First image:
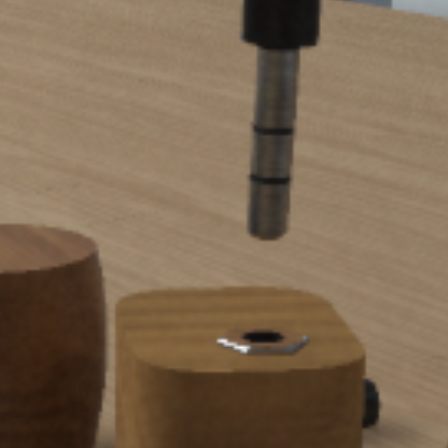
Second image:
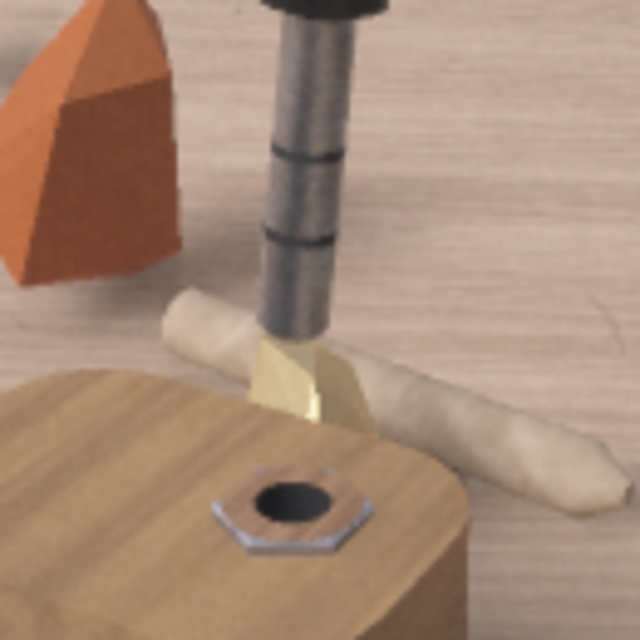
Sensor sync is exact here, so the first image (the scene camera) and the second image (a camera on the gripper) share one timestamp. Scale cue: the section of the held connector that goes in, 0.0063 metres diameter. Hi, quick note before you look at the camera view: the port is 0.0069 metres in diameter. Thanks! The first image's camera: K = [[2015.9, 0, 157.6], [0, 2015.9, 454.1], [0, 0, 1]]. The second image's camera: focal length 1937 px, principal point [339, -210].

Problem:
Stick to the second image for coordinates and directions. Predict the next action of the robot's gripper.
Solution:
Tilt the held connector's top 5 deg to the left, pivoting on its lower end. Then push it straight in.
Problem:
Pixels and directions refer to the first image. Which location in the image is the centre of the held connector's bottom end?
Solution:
[266, 236]
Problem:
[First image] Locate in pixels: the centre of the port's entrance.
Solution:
[263, 337]
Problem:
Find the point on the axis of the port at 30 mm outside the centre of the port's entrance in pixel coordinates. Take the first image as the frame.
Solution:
[267, 145]
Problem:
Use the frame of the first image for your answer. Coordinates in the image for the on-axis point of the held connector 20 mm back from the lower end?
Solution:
[275, 107]
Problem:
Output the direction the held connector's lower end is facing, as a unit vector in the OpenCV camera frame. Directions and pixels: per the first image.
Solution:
[-0.04, 0.92, 0.40]
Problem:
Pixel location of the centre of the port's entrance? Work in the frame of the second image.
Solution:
[292, 502]
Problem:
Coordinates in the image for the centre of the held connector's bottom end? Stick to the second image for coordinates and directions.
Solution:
[292, 331]
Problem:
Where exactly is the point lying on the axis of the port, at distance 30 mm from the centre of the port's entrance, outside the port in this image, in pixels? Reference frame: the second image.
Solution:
[291, 177]
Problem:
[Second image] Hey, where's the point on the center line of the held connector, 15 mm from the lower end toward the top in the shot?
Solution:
[306, 167]
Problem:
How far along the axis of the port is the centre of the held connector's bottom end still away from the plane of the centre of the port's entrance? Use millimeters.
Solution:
16.0 mm
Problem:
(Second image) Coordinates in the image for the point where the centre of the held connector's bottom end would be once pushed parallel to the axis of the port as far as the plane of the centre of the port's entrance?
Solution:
[293, 502]
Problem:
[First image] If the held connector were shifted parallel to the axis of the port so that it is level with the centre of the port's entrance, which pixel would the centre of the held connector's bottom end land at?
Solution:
[264, 337]
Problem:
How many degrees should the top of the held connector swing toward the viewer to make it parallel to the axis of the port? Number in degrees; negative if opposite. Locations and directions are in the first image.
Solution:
-4
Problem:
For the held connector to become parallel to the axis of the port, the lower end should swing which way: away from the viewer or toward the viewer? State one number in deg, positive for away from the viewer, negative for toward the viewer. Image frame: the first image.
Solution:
-4
